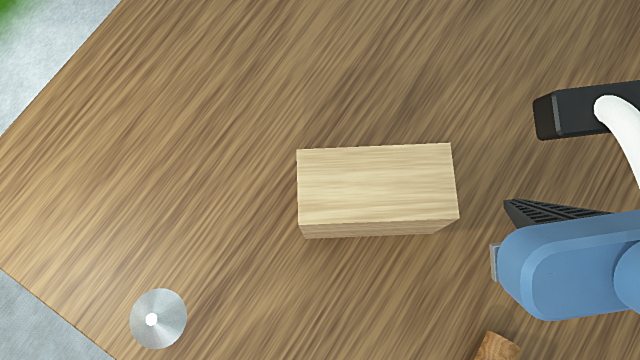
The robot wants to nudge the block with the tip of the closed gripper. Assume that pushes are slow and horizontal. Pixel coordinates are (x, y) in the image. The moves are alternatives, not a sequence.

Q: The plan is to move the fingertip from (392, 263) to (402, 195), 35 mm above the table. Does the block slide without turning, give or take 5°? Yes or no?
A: No

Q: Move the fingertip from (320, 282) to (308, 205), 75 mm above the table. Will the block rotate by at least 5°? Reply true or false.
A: true

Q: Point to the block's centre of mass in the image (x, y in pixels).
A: (370, 195)

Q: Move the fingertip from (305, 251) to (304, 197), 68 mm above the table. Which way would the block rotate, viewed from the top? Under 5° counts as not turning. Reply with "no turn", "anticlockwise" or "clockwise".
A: clockwise

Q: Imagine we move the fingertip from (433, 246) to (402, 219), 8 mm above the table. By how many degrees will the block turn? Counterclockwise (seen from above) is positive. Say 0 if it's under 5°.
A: 12

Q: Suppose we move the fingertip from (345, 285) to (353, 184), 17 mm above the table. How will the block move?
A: It slides, and turns clockwise by about 30° (seen from above).

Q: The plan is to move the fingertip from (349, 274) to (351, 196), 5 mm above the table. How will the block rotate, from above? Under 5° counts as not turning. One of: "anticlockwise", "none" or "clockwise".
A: clockwise

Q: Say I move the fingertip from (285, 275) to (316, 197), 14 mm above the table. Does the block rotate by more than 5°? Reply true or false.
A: true
